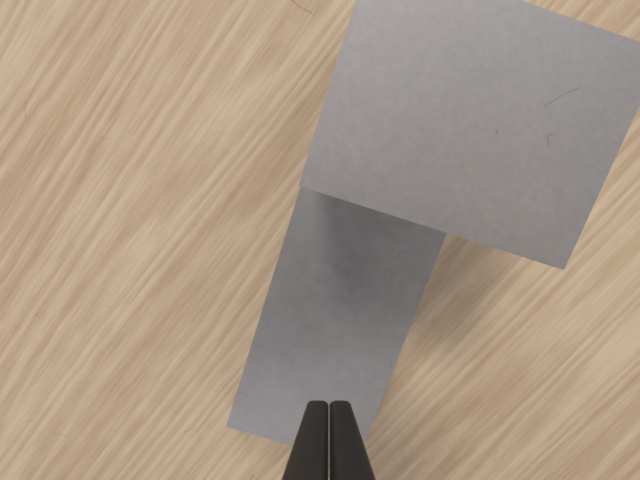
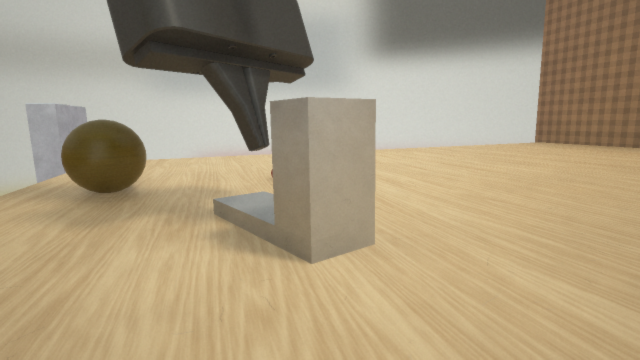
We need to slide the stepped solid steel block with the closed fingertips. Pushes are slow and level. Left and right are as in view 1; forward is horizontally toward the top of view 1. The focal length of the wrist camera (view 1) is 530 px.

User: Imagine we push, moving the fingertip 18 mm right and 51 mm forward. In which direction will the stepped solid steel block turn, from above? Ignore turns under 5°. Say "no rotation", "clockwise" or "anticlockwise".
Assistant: no rotation

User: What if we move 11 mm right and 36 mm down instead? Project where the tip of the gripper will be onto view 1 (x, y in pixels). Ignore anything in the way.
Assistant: (367, 341)

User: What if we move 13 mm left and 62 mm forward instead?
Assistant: (257, 114)
